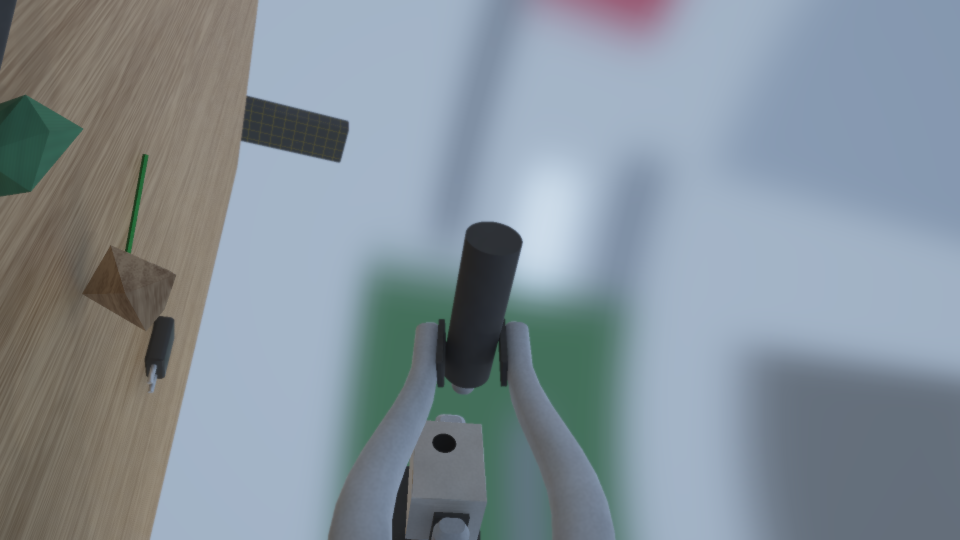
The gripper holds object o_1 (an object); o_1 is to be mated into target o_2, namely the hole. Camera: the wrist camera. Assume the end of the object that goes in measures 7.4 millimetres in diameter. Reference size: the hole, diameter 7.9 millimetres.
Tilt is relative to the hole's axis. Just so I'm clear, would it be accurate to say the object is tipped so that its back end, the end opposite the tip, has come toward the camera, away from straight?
Yes
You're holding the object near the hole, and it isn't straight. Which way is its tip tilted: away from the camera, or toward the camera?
away
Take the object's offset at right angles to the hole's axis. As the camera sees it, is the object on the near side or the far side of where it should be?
the far side
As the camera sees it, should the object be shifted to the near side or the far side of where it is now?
the near side
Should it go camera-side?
Yes.
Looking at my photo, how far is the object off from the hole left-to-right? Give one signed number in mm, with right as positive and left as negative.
+2.4 mm
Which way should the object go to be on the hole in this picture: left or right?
left
